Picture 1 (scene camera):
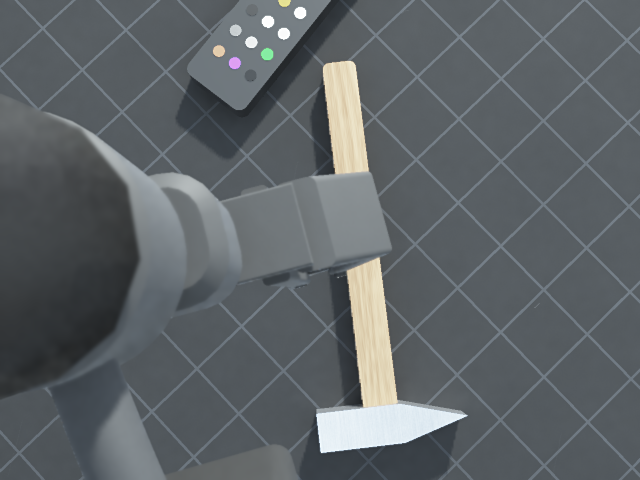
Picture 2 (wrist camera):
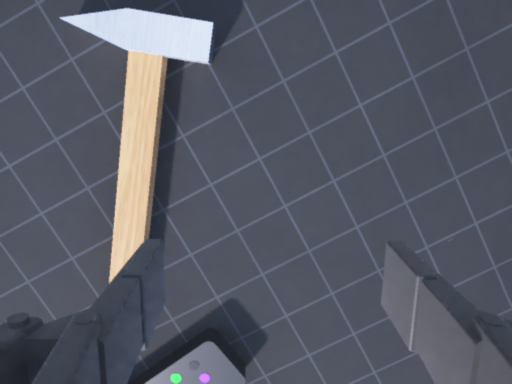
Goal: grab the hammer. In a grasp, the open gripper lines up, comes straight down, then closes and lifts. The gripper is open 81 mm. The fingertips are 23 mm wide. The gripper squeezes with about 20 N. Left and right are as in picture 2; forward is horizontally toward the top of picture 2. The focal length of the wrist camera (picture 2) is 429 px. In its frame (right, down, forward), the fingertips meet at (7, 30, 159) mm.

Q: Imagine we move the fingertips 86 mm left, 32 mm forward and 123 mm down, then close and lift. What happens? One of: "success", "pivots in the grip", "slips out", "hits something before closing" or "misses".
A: success

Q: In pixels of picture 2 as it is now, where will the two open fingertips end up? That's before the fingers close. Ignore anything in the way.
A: (61, 143) and (191, 144)

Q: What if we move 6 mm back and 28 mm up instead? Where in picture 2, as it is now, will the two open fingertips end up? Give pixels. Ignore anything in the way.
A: (147, 327) and (409, 328)

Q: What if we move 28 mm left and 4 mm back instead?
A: (87, 282) and (306, 283)

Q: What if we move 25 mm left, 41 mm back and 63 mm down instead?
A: (143, 295) and (295, 295)

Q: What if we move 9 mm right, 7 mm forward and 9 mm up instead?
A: (184, 262) and (417, 264)

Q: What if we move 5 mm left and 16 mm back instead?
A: (154, 312) and (367, 313)

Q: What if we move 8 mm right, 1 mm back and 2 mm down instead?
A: (186, 272) and (402, 273)

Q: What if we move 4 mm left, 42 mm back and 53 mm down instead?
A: (180, 305) and (338, 305)
